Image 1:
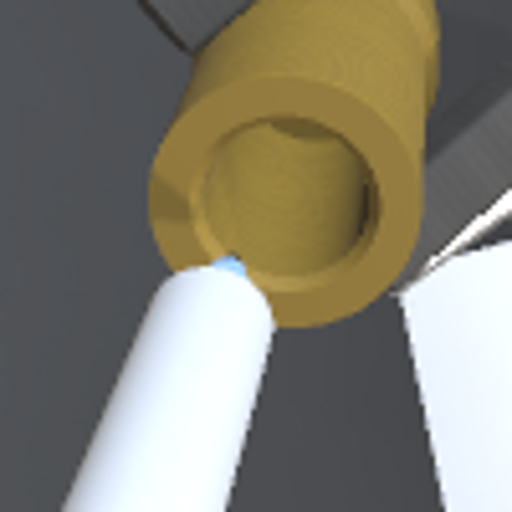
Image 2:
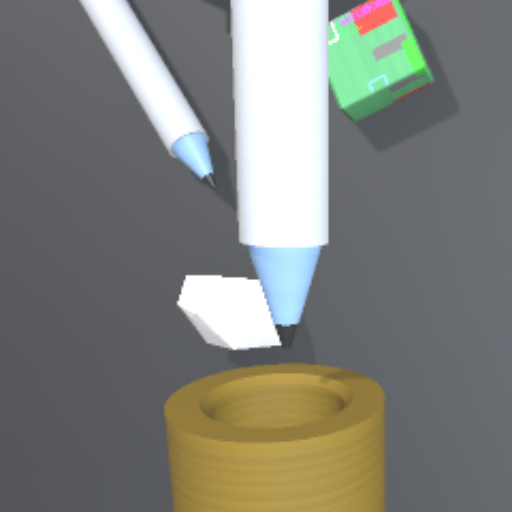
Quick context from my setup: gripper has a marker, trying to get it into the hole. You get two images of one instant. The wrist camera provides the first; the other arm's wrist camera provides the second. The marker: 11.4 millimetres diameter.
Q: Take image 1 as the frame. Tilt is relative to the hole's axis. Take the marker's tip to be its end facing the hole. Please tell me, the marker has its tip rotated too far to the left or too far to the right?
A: Too far to the right.

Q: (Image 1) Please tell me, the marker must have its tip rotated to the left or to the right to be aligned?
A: To the left.

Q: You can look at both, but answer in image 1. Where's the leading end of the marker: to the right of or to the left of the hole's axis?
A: left

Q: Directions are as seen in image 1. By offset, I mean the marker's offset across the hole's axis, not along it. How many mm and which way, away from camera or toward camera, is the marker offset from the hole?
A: 5 mm away from the camera.

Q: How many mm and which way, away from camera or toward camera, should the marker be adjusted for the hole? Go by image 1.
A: 5 mm toward the camera.
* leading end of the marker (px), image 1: x=233, y=258
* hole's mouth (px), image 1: x=285, y=205
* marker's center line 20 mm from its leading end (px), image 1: x=200, y=352
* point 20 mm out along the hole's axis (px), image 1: x=265, y=291
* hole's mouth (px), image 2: x=278, y=397
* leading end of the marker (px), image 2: x=286, y=347
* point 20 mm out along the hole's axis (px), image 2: x=270, y=243
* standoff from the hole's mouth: 5 mm
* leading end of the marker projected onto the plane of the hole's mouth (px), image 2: x=288, y=382
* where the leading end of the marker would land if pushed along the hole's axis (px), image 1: x=239, y=238
